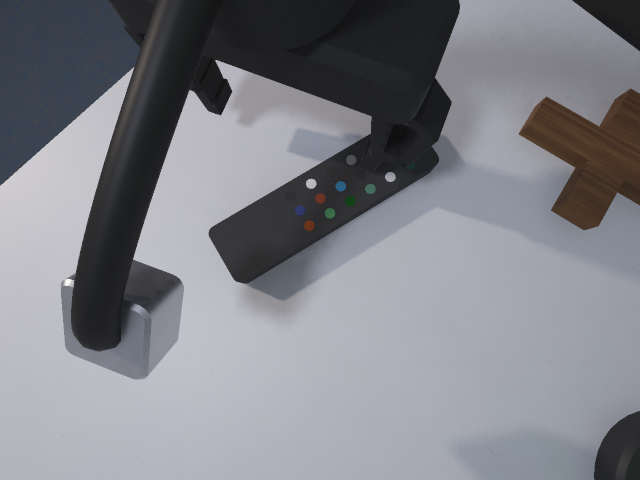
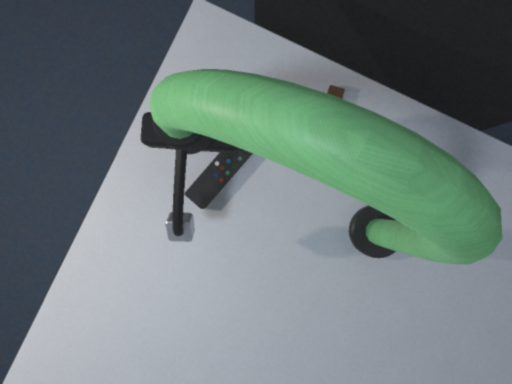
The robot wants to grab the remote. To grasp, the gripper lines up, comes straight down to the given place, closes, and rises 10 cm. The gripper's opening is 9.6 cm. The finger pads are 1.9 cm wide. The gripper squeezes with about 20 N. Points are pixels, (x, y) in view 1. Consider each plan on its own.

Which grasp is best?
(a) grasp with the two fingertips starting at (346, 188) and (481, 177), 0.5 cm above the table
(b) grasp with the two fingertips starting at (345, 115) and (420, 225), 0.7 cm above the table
(b)

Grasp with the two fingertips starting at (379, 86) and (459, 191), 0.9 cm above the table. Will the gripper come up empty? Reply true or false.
false

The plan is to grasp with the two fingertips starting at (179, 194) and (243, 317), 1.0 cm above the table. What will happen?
It slips out as the fingers close.

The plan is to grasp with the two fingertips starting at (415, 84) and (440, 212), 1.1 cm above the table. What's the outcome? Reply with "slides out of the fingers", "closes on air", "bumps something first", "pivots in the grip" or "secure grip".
slides out of the fingers

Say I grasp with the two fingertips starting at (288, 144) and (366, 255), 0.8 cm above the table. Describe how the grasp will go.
It's held firmly, and lifts cleanly.

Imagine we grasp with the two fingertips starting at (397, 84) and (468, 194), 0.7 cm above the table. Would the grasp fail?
Yes

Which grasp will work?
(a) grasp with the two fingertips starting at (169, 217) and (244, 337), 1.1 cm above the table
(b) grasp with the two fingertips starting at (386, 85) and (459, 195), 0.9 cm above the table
(b)

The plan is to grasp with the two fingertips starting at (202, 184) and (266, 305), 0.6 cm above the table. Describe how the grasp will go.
It's held firmly, and lifts cleanly.

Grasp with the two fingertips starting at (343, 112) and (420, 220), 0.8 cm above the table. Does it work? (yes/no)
yes
